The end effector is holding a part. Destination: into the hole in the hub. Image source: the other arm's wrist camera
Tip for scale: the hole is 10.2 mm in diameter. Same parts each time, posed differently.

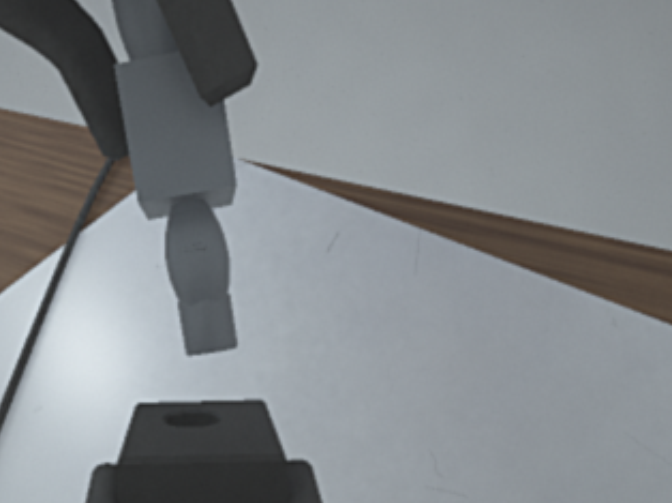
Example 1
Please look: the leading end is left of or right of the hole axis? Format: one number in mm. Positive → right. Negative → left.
+3.9

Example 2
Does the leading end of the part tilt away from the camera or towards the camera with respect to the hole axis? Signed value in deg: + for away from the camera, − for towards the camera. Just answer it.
-8

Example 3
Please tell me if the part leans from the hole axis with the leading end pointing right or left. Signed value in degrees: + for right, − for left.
+8
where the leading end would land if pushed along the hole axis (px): [213, 413]

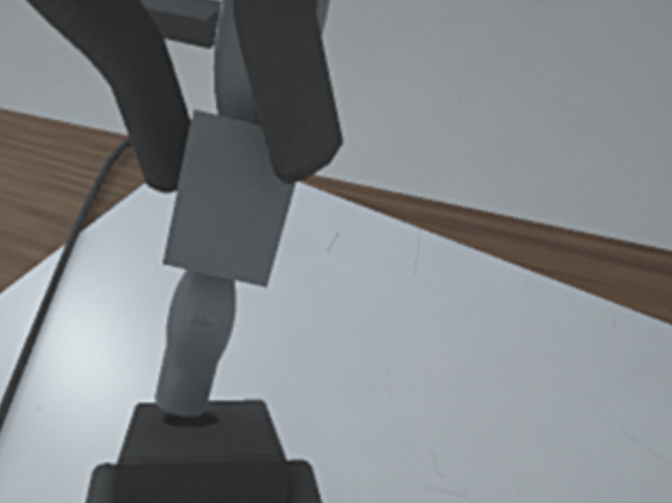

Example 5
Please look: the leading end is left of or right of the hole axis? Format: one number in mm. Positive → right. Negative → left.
-2.1

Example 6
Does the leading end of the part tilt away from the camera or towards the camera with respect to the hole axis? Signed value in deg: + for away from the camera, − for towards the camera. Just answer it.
+9

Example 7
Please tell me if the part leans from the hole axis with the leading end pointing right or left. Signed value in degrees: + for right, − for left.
-14
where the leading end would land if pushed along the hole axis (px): [180, 419]

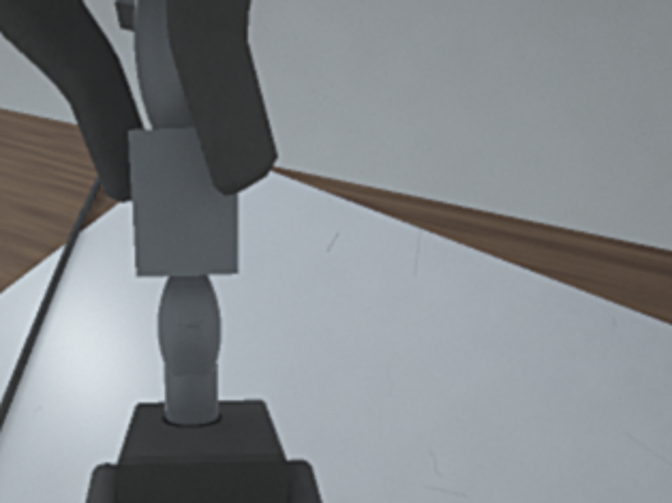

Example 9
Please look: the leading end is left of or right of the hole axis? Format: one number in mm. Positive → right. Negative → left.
0.0

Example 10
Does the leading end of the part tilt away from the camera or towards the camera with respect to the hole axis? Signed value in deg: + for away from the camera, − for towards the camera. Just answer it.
0

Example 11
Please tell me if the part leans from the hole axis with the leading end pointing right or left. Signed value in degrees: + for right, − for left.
0
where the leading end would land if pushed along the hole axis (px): [192, 417]

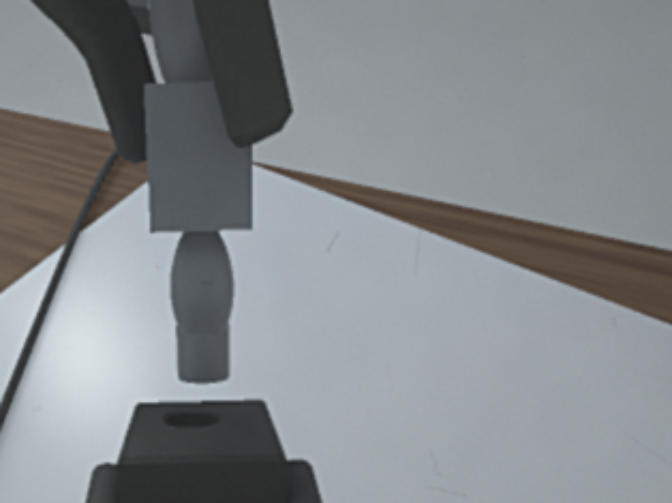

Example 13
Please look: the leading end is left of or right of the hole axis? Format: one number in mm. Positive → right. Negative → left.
+2.3

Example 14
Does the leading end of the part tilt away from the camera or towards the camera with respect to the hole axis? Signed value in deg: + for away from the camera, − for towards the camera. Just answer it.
0

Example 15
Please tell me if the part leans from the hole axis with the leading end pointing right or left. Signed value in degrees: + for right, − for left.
0
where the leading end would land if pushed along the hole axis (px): [204, 412]

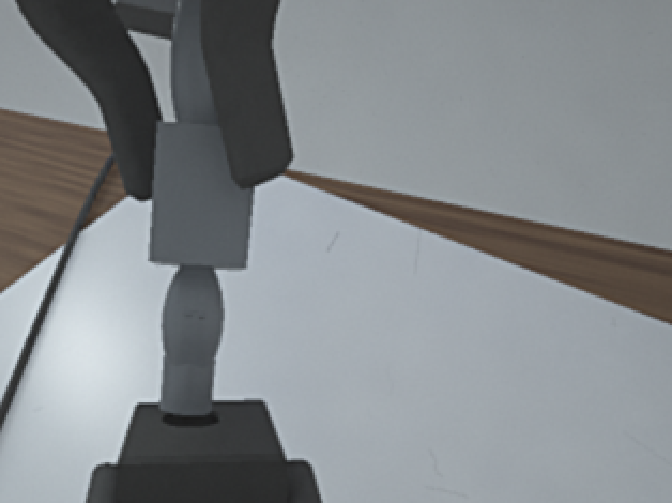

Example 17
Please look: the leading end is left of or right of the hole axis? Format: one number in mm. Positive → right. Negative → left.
-1.2

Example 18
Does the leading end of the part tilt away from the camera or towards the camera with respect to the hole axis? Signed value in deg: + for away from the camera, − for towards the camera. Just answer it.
-6

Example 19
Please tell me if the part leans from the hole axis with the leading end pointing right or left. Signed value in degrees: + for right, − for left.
-6
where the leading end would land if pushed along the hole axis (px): [185, 414]
